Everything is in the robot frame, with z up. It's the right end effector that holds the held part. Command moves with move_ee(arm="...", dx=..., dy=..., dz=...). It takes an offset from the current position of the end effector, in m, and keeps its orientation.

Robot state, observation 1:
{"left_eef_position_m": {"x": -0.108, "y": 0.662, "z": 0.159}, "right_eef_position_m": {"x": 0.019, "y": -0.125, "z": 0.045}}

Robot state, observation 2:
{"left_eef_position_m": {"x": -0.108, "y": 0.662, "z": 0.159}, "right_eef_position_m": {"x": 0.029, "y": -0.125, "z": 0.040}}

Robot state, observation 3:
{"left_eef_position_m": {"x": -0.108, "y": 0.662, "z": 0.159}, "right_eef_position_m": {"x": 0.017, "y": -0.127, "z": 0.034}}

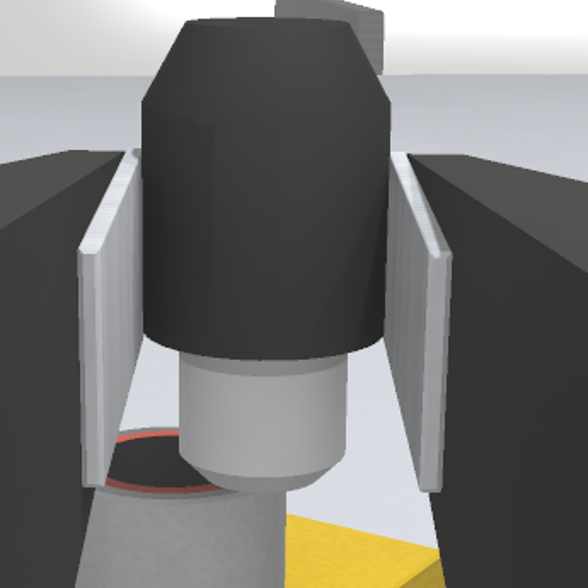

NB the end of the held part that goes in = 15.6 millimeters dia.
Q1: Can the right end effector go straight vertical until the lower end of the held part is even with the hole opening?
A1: move_ee(arm="right", dx=0.000, dy=0.000, dz=-0.002)
